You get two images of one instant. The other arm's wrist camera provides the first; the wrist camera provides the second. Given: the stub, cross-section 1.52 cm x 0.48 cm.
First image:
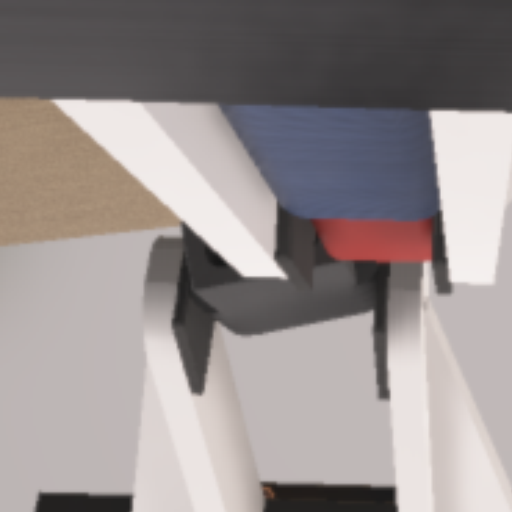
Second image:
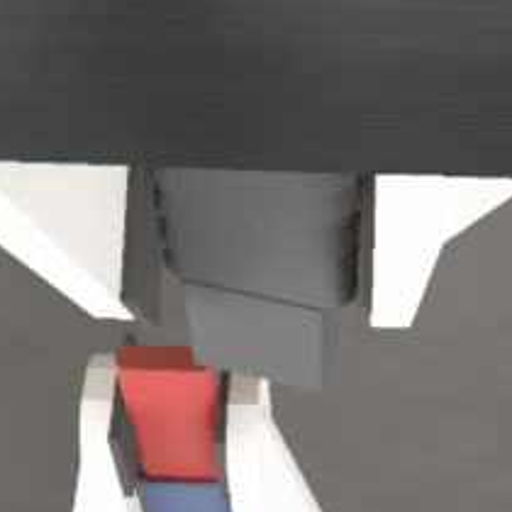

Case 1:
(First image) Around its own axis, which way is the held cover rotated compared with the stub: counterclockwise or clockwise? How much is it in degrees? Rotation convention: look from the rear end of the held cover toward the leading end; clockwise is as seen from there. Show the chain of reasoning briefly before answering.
Across its leading end, its midline runs from (185, 255) to (338, 225)
Matched to the stub, that would run from (184, 238) to (339, 243)
So it's rolled about 13° clockwise
Answer: 13° clockwise
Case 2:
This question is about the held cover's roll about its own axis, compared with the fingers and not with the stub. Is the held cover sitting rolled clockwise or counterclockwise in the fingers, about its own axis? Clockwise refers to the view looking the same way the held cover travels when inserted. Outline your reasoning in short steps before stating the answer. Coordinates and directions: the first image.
Across its leading end, its midline runs from (185, 255) to (338, 225)
Square in the fingers, that would run from (184, 238) to (339, 243)
So it's rolled about 13° clockwise
Answer: clockwise
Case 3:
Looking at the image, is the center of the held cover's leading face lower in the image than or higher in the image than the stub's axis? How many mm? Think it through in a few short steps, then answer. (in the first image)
Leading end at (262, 240), stub at (383, 243)
Gap along the axis ≈ 2.1 mm
Pushed straight on, it lands at (259, 237)
Its miss has a component of 5.3 px up in the image
Scale that way ≈ 7.48 px/mm
Offset = 5.3 / 7.48 = 0.7 mm
Answer: 0.7 mm higher
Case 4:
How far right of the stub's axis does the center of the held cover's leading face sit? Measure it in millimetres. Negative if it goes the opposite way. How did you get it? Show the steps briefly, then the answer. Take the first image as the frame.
Leading end at (262, 240), stub at (383, 243)
Gap along the axis ≈ 2.1 mm
Pushed straight on, it lands at (259, 237)
Its miss has a component of 124.0 px left
Scale that way ≈ 7.63 px/mm
Offset = 124.0 / 7.63 = 16.3 mm
Answer: -16.3
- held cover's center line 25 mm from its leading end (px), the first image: (287, 273)
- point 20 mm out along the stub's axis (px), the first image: (392, 269)
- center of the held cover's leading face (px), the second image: (267, 352)
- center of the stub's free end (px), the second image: (163, 357)
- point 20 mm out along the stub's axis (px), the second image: (148, 279)
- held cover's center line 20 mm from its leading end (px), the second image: (261, 273)
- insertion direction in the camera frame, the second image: [-0.03, 0.56, 0.83]
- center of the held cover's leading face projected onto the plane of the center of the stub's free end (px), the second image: (267, 359)
